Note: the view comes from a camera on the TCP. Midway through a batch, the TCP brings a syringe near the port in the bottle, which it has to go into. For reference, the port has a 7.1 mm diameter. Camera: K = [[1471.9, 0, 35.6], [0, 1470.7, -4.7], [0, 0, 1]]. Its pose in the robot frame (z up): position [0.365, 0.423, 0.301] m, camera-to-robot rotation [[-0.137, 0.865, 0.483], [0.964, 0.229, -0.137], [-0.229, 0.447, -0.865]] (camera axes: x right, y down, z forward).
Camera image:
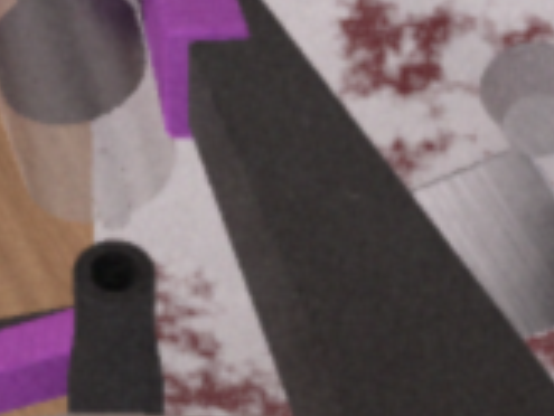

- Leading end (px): [116, 218]
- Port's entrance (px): [114, 271]
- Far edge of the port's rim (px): [113, 251]
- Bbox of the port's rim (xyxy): [89, 251, 138, 292]
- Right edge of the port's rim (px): [139, 271]
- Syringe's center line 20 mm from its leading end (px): [88, 123]
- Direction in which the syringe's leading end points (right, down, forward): [0.22, 0.72, 0.66]
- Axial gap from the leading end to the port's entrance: 9.6 mm
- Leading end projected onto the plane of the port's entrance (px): [116, 260]
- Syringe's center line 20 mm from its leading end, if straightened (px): [115, 121]

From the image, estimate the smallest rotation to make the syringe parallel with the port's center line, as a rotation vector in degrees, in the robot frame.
[-2, -3, -9]

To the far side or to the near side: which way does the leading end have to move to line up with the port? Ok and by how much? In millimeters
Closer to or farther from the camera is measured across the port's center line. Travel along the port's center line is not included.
1.9 mm to the near side

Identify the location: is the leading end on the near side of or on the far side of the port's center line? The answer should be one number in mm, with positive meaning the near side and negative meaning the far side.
-1.9

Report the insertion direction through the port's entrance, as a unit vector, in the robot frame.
[0.96, 0.12, -0.27]

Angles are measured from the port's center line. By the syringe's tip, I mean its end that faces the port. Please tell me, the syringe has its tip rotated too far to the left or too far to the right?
Too far to the right.

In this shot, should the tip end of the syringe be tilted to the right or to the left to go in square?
It should be tilted to the left.

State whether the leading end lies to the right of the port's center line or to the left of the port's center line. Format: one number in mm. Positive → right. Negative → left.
0.4

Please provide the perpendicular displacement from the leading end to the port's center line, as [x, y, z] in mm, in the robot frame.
[0.5, 0.1, 1.8]

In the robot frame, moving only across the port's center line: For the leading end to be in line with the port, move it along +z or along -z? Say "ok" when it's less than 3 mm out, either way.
ok
